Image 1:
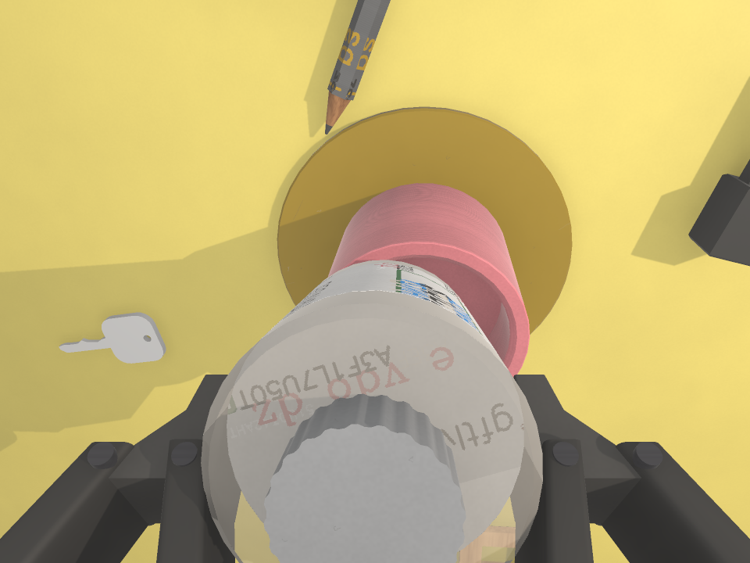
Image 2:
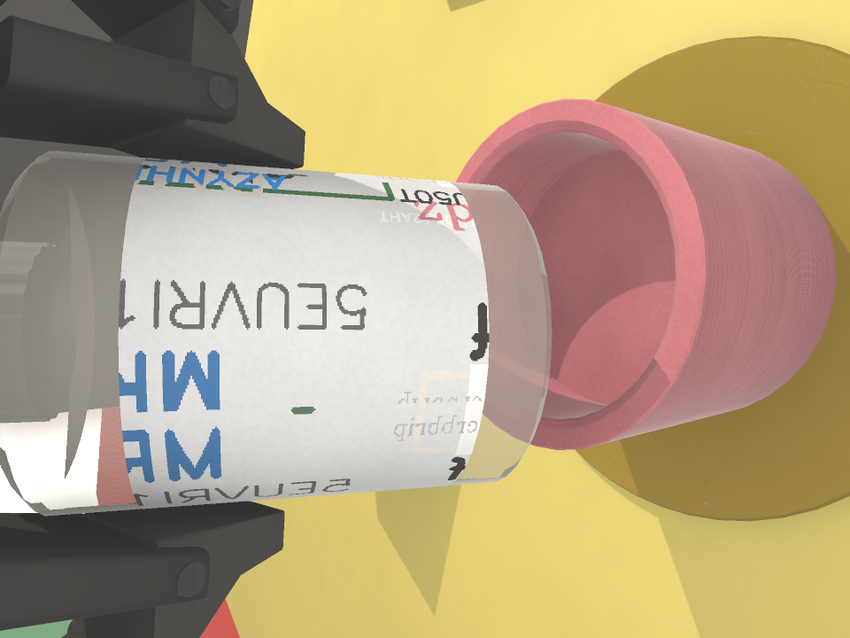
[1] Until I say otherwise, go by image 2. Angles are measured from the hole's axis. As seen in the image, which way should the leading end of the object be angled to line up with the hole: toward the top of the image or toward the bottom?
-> top
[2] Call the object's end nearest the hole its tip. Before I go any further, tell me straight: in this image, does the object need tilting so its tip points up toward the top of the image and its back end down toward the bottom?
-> Yes
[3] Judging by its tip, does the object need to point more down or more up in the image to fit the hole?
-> up
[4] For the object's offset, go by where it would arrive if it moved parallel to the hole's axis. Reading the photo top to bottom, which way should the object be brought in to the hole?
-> Toward the top
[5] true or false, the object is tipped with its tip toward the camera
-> true
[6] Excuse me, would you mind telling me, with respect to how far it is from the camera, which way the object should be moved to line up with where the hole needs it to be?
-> Nearer the camera
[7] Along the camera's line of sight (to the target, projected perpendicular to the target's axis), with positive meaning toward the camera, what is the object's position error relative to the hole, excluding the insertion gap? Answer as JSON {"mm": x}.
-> {"mm": -3.0}
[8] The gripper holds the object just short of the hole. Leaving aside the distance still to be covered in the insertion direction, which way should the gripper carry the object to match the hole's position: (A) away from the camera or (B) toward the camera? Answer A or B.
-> B
